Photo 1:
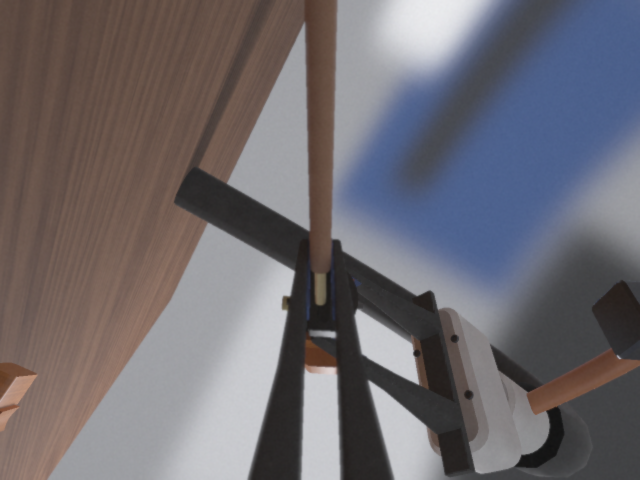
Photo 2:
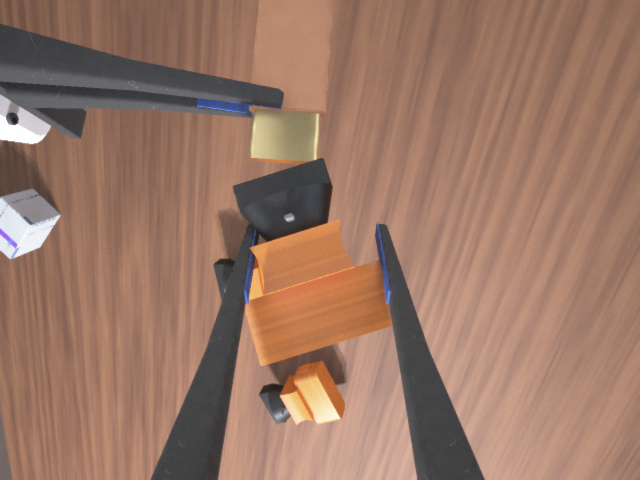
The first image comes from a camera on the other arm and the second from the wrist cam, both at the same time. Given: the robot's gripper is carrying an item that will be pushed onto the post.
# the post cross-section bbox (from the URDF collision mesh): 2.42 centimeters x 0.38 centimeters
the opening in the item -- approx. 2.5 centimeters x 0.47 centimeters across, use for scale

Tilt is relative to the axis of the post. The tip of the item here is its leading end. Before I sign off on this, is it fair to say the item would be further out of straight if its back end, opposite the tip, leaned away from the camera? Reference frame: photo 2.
No

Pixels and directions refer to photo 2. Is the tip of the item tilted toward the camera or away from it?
away

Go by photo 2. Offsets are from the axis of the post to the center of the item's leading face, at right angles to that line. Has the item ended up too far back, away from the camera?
No

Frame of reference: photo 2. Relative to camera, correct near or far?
Far

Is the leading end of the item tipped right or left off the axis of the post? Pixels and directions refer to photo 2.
left

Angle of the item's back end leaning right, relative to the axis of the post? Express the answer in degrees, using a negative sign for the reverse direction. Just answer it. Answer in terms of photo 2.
+21

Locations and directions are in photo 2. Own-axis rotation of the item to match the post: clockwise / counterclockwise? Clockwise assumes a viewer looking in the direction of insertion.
clockwise

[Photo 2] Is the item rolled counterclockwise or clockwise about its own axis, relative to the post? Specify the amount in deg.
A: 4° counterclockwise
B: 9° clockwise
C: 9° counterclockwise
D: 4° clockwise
A

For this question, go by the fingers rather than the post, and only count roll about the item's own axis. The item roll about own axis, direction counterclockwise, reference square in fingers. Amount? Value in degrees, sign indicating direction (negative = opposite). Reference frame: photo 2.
+4
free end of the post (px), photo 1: [320, 280]
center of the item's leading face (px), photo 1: [325, 291]
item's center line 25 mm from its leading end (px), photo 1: [325, 309]
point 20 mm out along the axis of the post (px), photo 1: [320, 312]
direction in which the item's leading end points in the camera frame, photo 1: [-0.01, -0.44, -0.90]
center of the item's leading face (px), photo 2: [279, 176]
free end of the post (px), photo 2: [283, 161]
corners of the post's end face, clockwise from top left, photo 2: [248, 157], [316, 162], [316, 165], [250, 161]
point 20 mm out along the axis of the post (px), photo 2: [278, 217]
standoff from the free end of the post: 6 mm
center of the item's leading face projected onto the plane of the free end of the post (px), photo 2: [281, 159]
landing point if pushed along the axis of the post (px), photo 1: [325, 281]

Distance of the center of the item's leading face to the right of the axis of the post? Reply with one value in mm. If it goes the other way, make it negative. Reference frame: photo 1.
+2

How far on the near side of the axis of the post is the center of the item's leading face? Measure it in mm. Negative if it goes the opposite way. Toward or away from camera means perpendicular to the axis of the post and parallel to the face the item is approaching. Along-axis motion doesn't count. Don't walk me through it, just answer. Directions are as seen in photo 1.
+1

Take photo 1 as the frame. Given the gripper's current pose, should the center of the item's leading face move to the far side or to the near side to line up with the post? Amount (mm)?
far side, 1 mm
